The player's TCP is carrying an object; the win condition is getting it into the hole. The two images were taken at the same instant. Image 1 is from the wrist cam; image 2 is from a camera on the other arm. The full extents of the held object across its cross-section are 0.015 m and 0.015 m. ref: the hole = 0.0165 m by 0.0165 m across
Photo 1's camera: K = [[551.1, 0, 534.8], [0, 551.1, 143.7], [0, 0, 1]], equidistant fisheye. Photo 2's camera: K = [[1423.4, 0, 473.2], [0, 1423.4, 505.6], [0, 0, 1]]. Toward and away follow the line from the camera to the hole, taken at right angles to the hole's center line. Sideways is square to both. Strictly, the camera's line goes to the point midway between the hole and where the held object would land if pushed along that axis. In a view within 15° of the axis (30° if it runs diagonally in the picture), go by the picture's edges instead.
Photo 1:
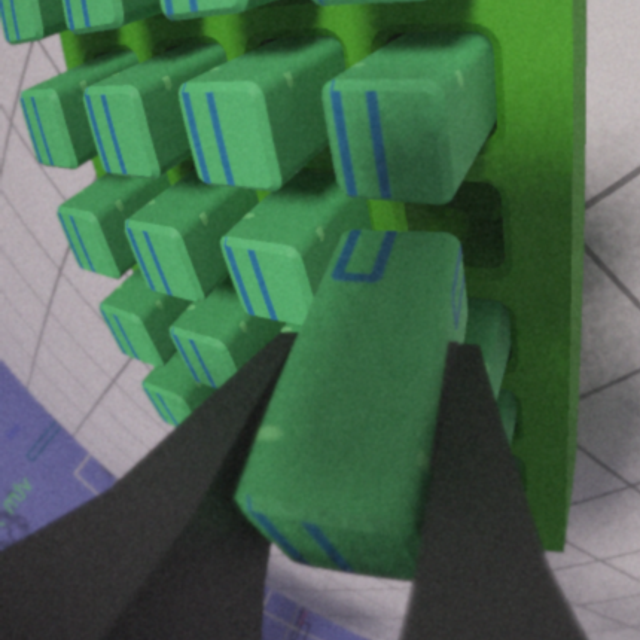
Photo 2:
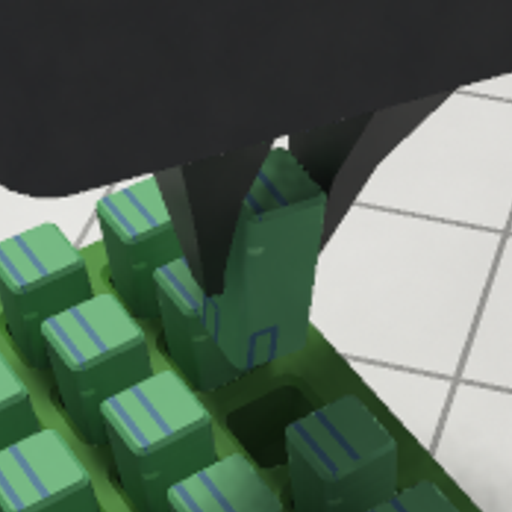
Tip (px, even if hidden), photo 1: (406, 273)
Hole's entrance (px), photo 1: (451, 230)
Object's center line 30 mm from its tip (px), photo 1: (353, 484)
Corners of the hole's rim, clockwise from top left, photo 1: (396, 182), (498, 187), (504, 275), (410, 266)
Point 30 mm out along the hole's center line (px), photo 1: (384, 362)
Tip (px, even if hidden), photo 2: (253, 335)
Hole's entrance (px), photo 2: (277, 420)
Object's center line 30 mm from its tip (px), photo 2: (265, 212)
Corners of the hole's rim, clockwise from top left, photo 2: (218, 412), (290, 375), (337, 428), (263, 468)
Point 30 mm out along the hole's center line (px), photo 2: (263, 312)
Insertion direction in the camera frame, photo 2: [-0.03, 0.59, 0.81]
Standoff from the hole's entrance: 19.3 mm
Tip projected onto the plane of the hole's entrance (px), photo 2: (262, 402)
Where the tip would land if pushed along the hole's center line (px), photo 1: (448, 200)

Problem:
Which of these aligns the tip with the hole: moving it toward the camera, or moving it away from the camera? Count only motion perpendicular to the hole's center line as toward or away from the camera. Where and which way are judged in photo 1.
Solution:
Away

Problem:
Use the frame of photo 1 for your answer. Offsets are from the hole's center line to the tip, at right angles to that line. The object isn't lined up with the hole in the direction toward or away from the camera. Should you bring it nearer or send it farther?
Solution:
Farther

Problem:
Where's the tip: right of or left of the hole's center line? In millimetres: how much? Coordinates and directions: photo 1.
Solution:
Left, 2.7 mm

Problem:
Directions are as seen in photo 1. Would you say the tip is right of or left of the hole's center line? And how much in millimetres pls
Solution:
Left, 2.7 mm

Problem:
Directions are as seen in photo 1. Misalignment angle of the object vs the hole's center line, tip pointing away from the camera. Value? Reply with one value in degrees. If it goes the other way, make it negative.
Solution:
0

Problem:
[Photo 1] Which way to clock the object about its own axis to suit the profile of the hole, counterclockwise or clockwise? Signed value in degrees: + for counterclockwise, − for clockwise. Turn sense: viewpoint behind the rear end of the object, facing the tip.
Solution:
2

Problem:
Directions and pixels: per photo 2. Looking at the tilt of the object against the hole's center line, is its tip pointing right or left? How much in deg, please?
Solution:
Left, 9 degrees

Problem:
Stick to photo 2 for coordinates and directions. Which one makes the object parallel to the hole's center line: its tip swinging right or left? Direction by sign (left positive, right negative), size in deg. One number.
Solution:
-9
